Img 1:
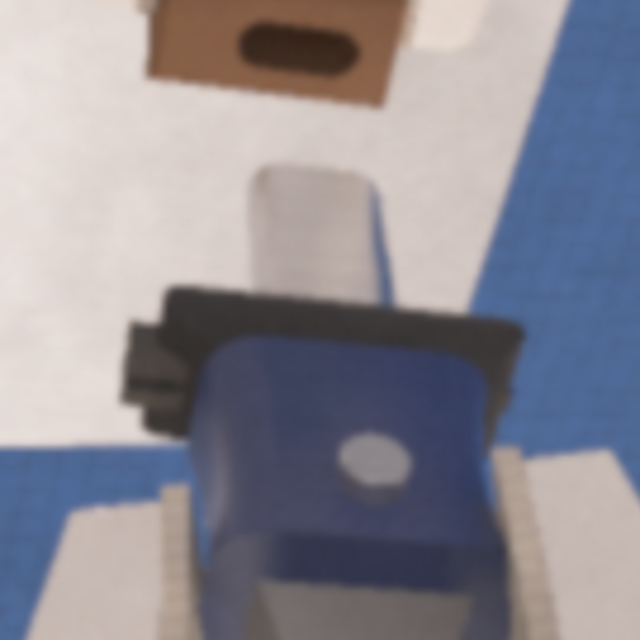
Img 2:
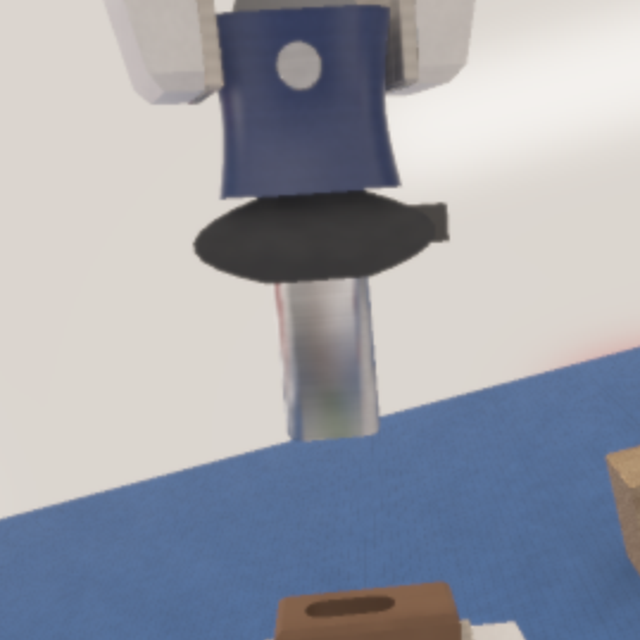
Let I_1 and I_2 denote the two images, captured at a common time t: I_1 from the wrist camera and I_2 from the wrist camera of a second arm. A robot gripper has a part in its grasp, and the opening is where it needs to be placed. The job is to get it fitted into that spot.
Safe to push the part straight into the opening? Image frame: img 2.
Yes. It's lined up and straight, so slide it straight in.
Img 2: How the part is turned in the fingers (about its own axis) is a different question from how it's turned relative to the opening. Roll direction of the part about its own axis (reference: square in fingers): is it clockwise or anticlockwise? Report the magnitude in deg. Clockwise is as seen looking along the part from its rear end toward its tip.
15.3° clockwise
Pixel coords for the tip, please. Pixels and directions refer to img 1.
(312, 190)
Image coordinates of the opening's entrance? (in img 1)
(298, 49)
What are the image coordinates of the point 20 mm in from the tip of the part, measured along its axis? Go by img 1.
(327, 335)
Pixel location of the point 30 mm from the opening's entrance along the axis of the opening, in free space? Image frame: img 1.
(317, 230)
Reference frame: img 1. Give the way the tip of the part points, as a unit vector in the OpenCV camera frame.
[-0.11, -0.52, 0.85]
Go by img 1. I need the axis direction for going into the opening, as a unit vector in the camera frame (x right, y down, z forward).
[-0.11, -0.51, 0.85]
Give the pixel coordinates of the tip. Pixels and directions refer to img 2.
(334, 433)
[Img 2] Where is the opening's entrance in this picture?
(350, 606)
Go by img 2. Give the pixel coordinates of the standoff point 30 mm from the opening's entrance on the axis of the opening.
(330, 389)
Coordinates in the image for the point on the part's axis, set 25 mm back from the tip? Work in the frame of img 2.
(316, 236)
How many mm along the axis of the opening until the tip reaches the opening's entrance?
24 mm
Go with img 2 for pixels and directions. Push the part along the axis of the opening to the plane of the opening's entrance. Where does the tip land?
(350, 606)
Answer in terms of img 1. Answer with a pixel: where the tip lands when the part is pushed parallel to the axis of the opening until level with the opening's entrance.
(298, 48)
